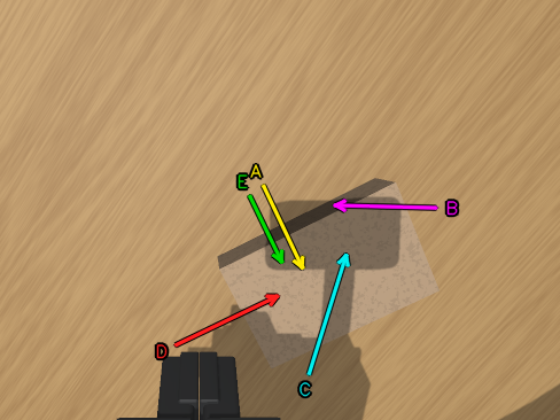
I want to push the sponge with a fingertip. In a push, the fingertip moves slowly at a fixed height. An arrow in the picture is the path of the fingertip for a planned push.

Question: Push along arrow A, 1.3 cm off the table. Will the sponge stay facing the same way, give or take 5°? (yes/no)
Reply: no

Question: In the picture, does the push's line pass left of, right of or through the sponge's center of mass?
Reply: Left of it

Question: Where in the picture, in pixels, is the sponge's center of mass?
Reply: (323, 272)

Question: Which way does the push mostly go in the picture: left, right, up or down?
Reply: down
